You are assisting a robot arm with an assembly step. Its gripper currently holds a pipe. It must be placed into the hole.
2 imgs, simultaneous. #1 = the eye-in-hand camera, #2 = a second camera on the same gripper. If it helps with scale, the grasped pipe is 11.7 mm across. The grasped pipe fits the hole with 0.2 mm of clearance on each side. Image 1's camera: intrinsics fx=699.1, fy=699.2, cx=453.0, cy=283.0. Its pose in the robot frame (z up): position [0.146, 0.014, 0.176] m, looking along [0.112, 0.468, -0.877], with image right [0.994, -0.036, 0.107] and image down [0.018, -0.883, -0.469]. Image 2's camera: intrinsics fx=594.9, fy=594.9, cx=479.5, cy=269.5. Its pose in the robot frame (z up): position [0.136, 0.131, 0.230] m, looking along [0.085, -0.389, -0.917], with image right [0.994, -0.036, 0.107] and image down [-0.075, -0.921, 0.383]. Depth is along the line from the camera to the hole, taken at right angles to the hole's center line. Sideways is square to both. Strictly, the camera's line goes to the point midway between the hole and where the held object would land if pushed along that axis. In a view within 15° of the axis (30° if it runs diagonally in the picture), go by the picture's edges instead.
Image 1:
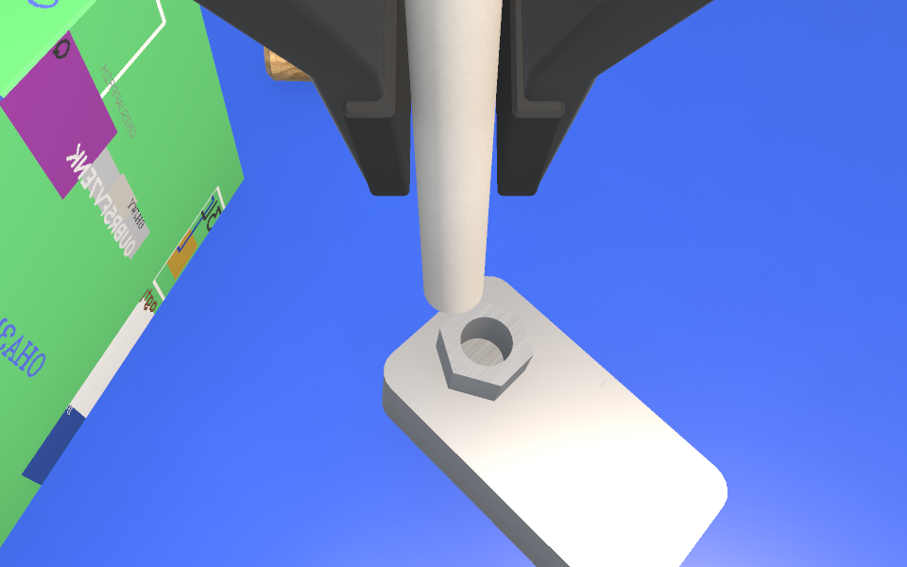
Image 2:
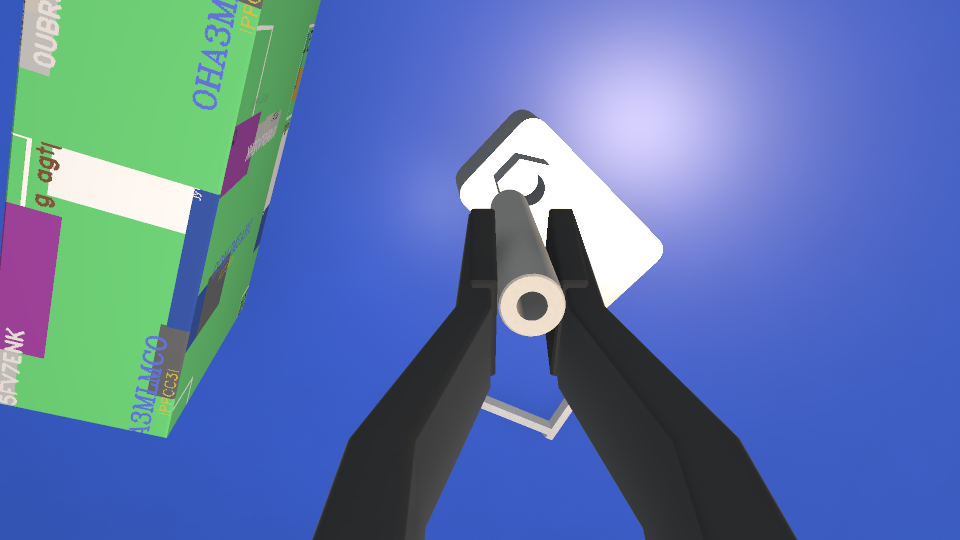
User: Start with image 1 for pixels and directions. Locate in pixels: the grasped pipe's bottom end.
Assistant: (453, 288)
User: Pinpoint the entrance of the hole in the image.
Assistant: (486, 341)
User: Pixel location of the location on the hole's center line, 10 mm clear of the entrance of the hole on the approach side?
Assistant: (493, 322)
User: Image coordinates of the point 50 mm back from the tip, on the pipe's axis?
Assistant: (453, 88)
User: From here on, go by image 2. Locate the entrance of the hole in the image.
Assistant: (527, 189)
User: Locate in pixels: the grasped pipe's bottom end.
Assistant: (509, 208)
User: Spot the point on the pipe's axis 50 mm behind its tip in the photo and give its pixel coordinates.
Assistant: (519, 253)
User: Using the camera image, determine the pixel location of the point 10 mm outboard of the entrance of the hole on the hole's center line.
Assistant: (533, 196)
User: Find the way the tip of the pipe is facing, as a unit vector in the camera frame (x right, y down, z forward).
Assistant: [0.00, -0.30, 0.95]
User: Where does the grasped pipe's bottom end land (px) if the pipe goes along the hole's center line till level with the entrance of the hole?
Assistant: (498, 188)
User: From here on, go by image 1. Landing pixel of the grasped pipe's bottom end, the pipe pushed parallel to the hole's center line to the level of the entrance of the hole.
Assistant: (442, 337)
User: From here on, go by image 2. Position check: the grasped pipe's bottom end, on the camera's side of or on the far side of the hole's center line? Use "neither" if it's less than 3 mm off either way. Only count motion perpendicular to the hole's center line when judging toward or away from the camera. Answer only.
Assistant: camera's side
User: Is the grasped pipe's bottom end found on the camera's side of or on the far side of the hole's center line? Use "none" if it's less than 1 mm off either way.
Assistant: camera's side
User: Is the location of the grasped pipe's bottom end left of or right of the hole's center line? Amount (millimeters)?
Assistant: left, 8 mm
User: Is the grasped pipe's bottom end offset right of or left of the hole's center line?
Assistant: left
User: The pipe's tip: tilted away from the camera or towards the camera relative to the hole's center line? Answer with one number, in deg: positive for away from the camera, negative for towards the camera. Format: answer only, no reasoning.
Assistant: +8
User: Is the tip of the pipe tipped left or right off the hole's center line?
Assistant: right
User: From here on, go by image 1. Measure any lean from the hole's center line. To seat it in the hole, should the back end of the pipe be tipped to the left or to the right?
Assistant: right
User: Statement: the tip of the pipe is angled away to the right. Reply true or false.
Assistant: true
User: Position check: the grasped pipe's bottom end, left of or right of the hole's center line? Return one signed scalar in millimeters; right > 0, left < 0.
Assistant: -10
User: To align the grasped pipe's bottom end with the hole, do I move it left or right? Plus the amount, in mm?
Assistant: right, 10 mm
